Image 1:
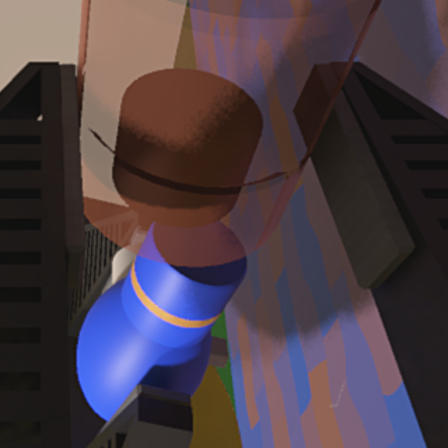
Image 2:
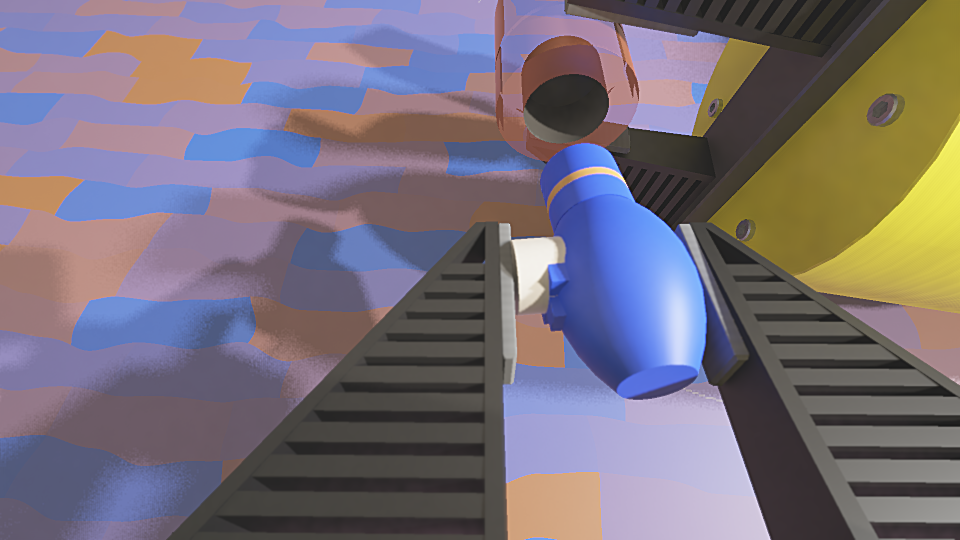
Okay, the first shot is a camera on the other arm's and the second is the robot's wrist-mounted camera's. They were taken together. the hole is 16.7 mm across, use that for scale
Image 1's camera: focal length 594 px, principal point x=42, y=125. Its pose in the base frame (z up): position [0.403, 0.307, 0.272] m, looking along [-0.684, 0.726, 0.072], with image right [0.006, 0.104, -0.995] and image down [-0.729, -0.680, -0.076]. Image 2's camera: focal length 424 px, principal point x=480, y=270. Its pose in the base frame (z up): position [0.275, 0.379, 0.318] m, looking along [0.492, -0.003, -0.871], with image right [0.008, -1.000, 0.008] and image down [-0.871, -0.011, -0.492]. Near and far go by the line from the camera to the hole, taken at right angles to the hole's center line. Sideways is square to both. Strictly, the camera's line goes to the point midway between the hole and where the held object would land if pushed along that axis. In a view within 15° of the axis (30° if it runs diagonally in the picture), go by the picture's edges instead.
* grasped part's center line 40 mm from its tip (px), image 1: x=121, y=384
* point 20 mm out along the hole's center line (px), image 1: x=153, y=263
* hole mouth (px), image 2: x=565, y=111
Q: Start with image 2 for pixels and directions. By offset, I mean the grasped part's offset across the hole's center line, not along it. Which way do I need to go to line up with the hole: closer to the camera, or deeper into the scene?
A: Closer to the camera.
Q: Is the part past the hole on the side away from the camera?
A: Yes
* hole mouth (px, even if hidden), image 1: x=174, y=177
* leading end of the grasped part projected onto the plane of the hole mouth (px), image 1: x=217, y=192
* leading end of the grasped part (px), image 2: x=576, y=174
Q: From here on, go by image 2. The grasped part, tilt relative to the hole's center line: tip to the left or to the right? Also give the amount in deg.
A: left, 8°
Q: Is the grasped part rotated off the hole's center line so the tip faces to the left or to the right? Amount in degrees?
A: left, 8°
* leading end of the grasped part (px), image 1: x=199, y=245
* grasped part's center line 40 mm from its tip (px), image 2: x=646, y=356
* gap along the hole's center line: 11.6 mm
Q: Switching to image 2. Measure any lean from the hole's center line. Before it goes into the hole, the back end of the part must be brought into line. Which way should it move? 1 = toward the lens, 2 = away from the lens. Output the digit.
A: 2
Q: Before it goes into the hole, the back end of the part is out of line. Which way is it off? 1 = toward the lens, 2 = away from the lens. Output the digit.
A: 1
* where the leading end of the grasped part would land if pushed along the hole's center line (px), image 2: x=570, y=132
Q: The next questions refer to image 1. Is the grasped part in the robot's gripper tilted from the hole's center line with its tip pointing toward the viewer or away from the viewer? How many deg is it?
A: away, 8°
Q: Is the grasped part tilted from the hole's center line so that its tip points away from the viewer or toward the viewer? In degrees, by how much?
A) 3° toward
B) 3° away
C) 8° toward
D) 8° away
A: D
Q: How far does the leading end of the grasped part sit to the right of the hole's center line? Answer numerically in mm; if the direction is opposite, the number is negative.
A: 5.7
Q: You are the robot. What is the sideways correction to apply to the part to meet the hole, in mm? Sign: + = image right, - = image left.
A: -5.7 mm
